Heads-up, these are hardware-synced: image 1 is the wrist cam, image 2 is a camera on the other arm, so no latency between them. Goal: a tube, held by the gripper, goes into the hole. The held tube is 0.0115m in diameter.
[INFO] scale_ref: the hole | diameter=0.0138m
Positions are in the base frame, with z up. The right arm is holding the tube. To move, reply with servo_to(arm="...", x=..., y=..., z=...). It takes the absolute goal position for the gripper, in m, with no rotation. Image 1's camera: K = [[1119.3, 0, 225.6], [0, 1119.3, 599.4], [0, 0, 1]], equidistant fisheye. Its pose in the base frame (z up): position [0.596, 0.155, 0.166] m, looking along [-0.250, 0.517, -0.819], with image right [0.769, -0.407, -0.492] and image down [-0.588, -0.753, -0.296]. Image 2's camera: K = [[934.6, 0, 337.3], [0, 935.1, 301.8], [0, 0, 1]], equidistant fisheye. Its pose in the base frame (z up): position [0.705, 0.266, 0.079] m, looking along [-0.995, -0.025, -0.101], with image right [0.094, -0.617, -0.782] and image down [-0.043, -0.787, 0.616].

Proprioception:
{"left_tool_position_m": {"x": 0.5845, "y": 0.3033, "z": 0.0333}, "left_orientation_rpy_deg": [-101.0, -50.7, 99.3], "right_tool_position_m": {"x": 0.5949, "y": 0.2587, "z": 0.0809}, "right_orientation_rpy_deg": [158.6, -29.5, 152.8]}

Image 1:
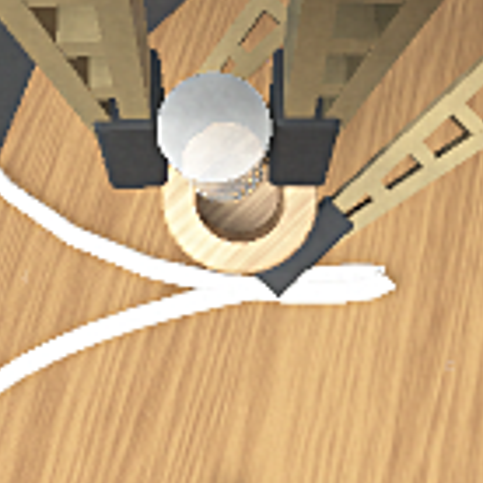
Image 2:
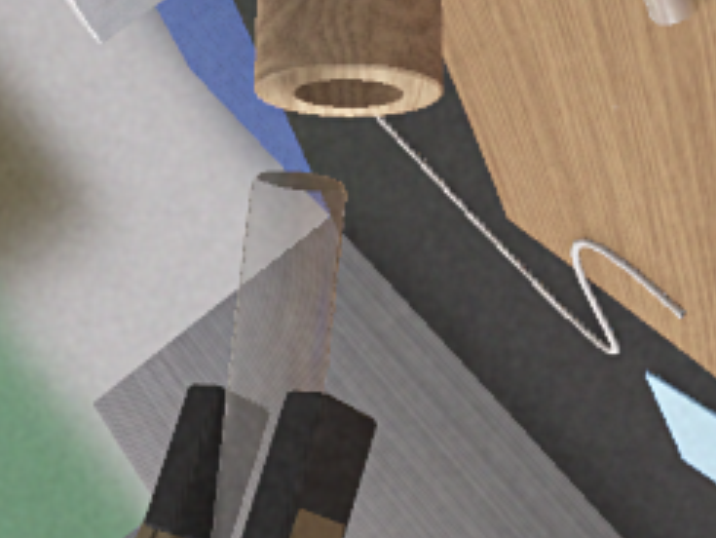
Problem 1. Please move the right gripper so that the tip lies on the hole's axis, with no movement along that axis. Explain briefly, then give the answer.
Now at {"x": 0.5949, "y": 0.2587, "z": 0.0809}
Move by {"x": -0.0017, "y": -0.0037, "z": -0.0046}
x: 0.5949 - 0.0017 = 0.5932
y: 0.2587 - 0.0037 = 0.2550
z: 0.0809 - 0.0046 = 0.0763
Answer: servo_to(arm="right", x=0.5932, y=0.2550, z=0.0763)
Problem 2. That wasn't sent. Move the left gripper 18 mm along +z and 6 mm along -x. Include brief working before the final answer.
Now at {"x": 0.5845, "y": 0.3033, "z": 0.0333}
Move by {"x": -0.0060, "y": 0.0000, "z": 0.0180}
x: 0.5845 - 0.0060 = 0.5785
y: 0.3033 + 0.0000 = 0.3033
z: 0.0333 + 0.0180 = 0.0513
Answer: servo_to(arm="left", x=0.5785, y=0.3033, z=0.0513)
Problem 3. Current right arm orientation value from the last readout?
[158.6, -29.5, 152.8]
